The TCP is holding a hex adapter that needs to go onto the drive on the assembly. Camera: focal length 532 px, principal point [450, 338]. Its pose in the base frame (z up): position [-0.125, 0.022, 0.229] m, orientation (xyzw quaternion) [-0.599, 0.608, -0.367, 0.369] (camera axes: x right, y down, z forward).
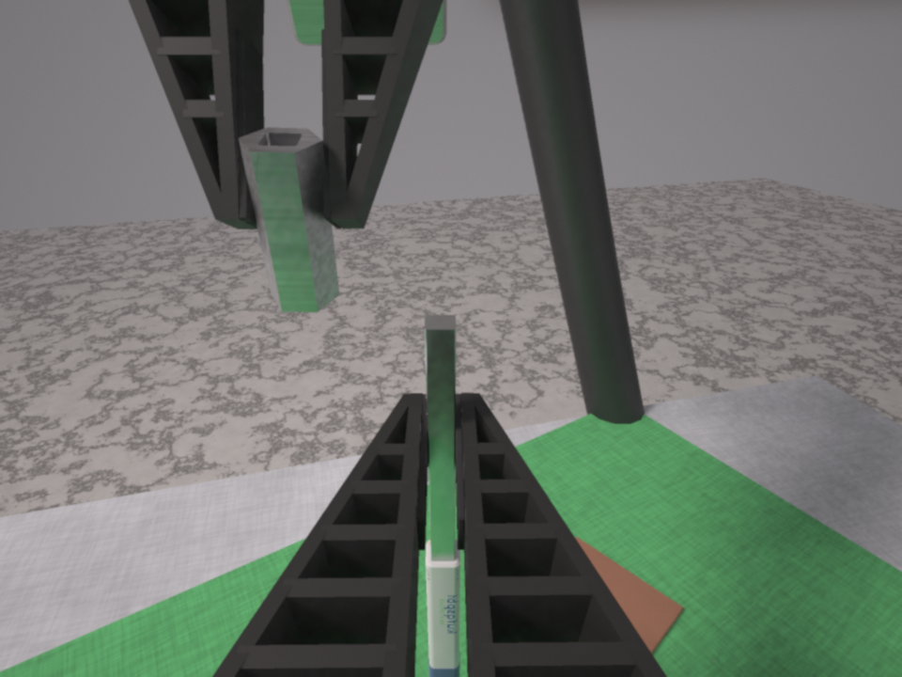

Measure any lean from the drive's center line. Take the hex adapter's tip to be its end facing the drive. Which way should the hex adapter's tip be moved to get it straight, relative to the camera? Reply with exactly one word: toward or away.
toward
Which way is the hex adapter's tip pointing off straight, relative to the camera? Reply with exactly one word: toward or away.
away
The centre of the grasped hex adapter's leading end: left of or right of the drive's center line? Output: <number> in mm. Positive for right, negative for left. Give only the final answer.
-27.6
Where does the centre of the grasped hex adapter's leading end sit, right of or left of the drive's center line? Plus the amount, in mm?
27.6 mm left
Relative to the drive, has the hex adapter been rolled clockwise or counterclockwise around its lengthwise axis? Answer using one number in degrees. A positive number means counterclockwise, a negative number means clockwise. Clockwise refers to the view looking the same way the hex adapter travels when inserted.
1
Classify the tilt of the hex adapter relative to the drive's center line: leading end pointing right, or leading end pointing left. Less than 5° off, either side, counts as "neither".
neither
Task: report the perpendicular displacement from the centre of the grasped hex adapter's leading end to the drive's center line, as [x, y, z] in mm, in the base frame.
[-10.3, -29.6, -0.6]
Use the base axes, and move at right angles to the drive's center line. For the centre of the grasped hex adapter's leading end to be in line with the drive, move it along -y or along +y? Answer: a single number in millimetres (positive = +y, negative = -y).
-29.6
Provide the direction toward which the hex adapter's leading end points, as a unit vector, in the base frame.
[0.20, 0.05, -0.98]
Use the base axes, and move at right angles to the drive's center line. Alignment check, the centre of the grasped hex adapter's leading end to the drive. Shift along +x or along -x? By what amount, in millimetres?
10.3 mm -x
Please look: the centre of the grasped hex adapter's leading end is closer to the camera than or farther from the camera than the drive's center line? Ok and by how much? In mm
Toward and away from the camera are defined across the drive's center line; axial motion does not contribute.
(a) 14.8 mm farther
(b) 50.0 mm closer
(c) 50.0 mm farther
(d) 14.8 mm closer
a
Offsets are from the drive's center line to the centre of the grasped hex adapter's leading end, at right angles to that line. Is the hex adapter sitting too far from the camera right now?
Yes
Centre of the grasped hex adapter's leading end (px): [305, 295]
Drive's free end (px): [440, 322]
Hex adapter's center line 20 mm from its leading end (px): [292, 211]
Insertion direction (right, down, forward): [0.00, 0.87, 0.49]
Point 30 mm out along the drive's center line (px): [438, 170]
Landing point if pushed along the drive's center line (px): [306, 301]
